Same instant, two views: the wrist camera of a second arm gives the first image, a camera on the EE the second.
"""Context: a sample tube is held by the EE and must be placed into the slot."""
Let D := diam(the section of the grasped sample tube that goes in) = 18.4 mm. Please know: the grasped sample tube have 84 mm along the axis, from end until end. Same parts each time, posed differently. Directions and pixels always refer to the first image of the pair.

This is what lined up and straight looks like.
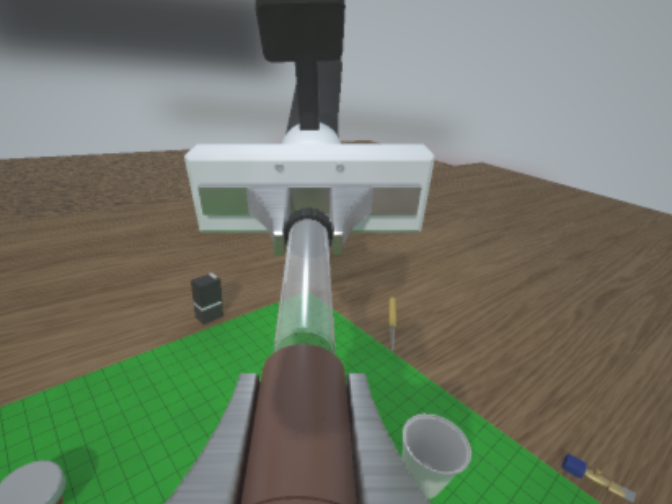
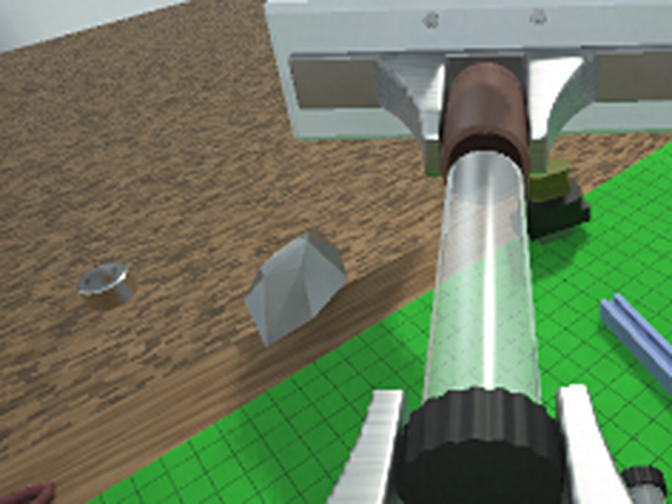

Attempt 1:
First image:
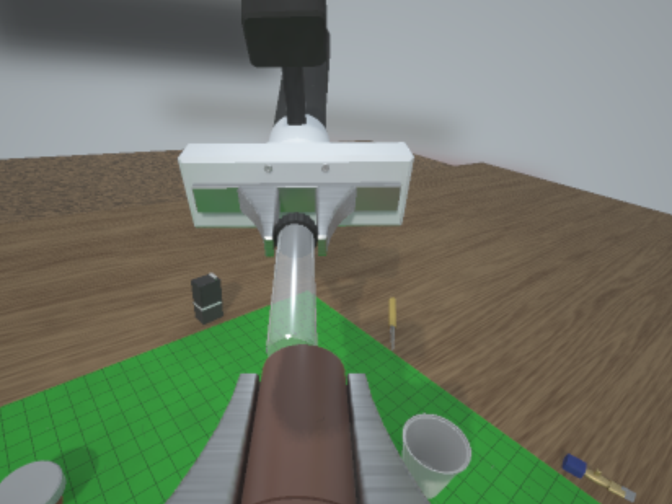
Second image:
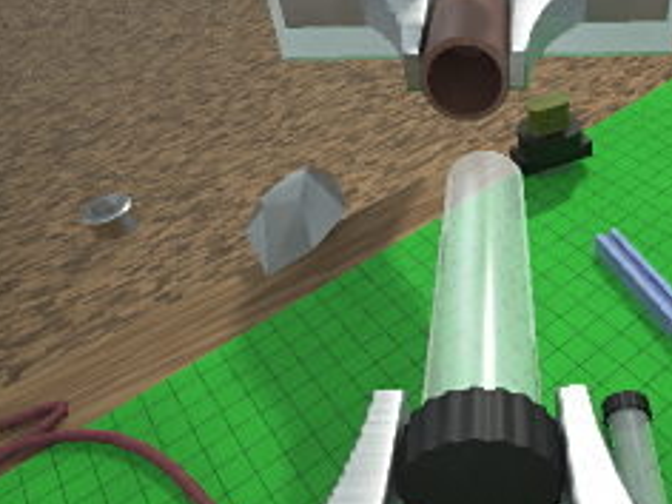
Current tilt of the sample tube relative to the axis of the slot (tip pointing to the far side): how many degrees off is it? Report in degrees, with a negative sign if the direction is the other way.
5
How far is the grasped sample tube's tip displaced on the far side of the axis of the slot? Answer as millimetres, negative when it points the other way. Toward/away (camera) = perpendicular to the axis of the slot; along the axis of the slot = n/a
15.6
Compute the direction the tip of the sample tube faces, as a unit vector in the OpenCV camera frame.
[0.02, 0.65, -0.76]

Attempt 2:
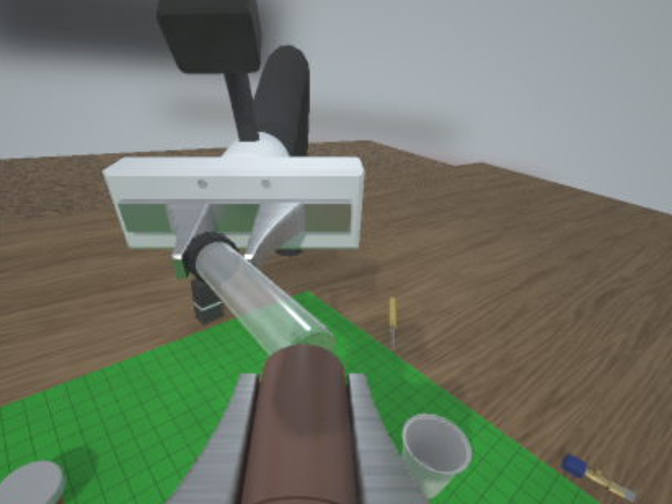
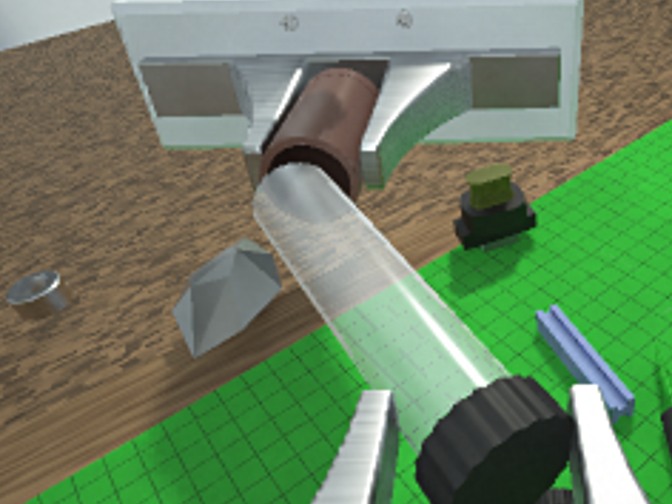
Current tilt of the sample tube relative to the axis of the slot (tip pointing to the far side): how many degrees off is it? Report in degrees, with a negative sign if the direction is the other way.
-5
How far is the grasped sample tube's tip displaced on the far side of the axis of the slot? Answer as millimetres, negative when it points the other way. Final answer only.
0.1
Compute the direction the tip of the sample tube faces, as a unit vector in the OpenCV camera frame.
[0.57, 0.43, -0.70]

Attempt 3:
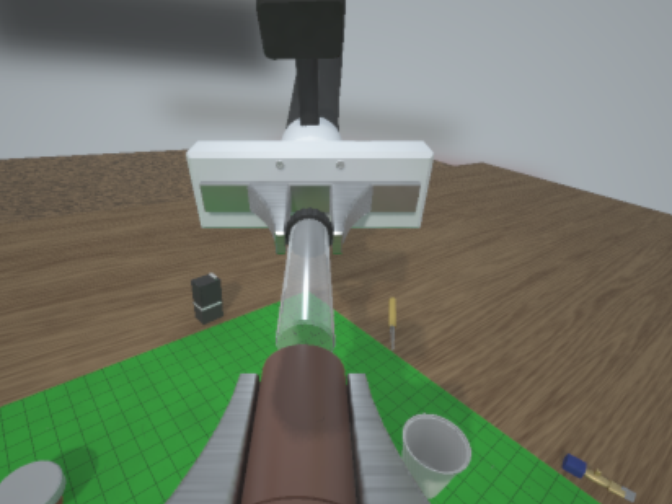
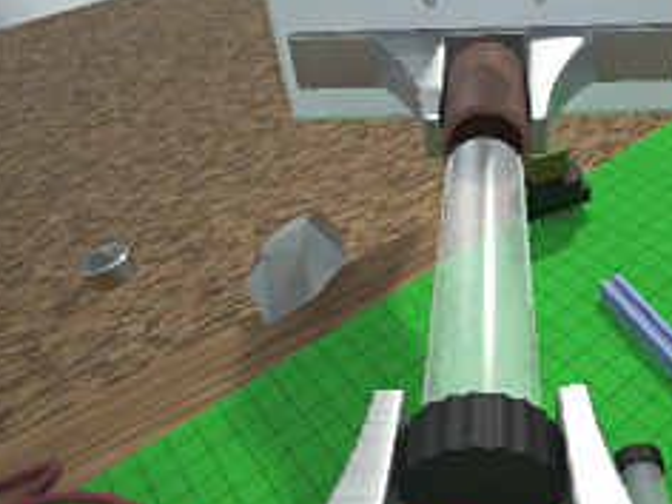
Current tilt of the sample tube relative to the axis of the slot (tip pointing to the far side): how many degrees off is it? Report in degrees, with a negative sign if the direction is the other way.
-1
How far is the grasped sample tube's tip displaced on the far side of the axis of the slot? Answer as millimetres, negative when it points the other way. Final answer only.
0.0
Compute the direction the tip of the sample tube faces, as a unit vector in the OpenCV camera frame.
[0.00, 0.57, -0.82]

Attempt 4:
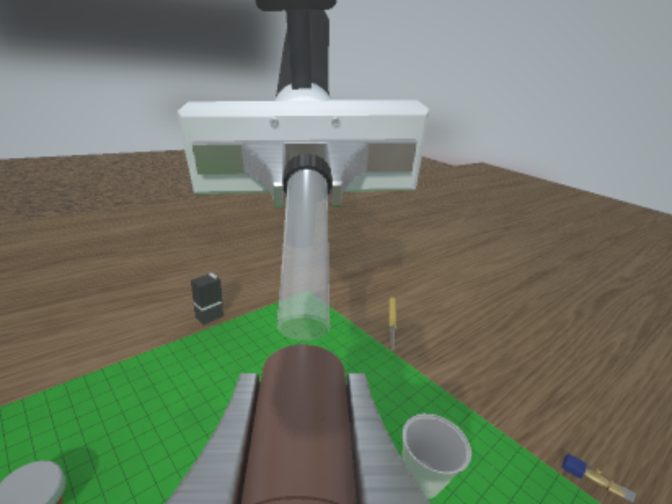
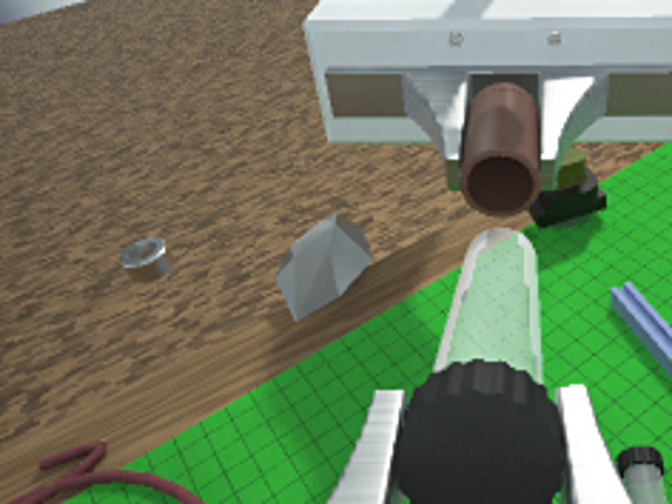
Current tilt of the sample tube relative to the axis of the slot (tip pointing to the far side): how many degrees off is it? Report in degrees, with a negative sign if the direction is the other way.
20
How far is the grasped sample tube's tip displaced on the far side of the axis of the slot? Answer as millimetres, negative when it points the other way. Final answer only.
6.5
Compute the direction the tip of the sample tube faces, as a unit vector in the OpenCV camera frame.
[0.00, 0.83, -0.55]
